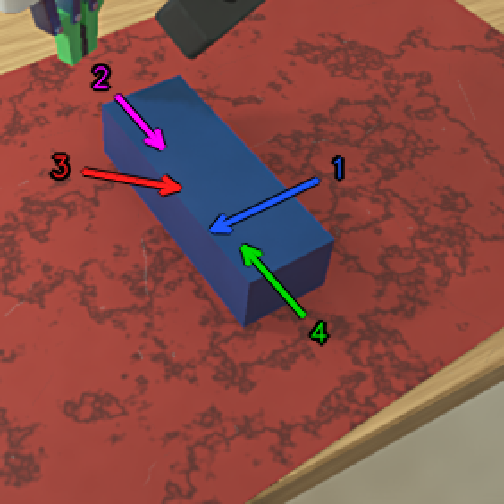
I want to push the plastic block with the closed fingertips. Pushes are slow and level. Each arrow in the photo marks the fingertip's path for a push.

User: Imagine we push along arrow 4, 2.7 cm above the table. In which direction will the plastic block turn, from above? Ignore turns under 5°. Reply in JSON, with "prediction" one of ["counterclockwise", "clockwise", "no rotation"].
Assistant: {"prediction": "no rotation"}
